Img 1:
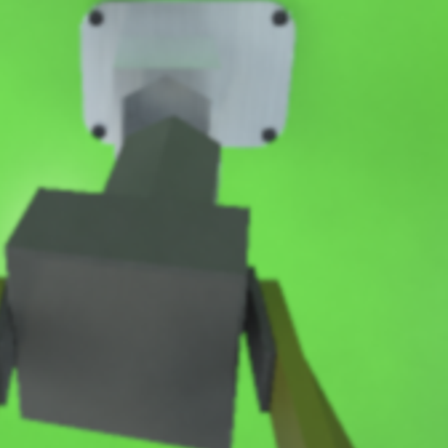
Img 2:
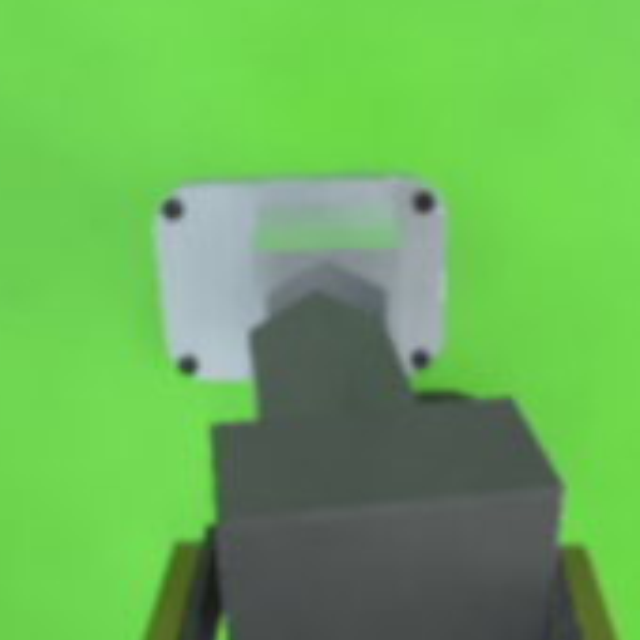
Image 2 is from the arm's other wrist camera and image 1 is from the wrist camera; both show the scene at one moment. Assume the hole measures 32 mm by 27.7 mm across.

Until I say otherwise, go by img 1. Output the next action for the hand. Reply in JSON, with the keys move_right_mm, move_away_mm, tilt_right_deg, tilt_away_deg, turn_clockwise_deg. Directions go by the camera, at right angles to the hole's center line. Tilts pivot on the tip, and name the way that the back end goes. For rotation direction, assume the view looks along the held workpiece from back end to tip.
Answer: {"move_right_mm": -2.1, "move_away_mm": -2.9, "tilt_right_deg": 7, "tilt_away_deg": 1, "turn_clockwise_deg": 0}
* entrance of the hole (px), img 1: (165, 122)
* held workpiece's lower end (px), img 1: (172, 164)
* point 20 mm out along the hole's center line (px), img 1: (164, 152)
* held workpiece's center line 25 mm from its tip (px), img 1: (159, 210)
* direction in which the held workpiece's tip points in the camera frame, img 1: [0.24, -0.43, 0.87]
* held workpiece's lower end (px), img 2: (317, 359)
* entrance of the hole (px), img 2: (327, 325)
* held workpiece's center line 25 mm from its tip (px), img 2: (335, 425)
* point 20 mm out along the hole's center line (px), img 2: (328, 368)
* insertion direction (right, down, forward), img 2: [0.02, -0.46, 0.89]
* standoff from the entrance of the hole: 21 mm
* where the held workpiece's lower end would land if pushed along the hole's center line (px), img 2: (317, 313)
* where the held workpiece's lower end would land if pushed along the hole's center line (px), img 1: (171, 131)
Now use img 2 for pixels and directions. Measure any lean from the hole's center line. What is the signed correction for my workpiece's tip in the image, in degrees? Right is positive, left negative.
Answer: 7°
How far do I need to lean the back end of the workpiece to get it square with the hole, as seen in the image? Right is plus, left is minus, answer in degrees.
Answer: -7°
